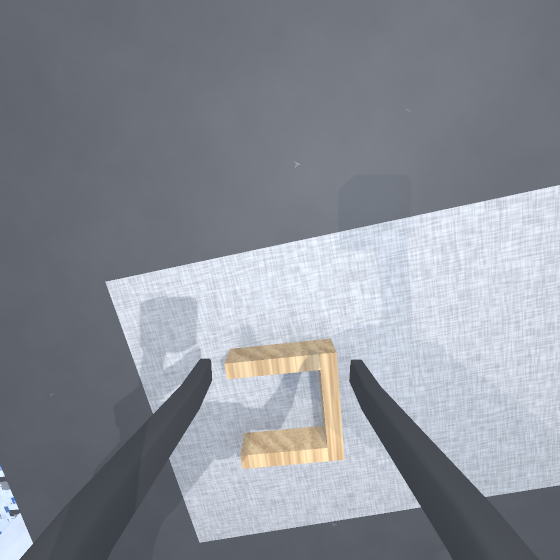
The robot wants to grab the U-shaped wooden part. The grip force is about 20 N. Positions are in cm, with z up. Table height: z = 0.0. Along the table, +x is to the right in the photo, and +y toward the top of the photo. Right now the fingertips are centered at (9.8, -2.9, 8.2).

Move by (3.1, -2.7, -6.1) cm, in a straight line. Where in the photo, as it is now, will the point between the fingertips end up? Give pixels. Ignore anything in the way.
(318, 360)

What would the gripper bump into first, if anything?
The U-shaped wooden part

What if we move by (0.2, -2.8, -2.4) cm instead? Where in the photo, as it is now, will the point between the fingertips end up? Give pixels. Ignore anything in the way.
(283, 387)

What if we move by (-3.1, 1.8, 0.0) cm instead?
(226, 341)

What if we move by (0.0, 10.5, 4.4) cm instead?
(280, 169)

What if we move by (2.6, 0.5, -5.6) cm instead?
(313, 326)

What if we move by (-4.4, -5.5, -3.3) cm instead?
(222, 411)

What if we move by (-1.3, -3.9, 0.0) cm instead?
(260, 427)

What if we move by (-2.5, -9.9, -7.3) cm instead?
(254, 423)

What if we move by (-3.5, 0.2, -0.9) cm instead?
(224, 359)
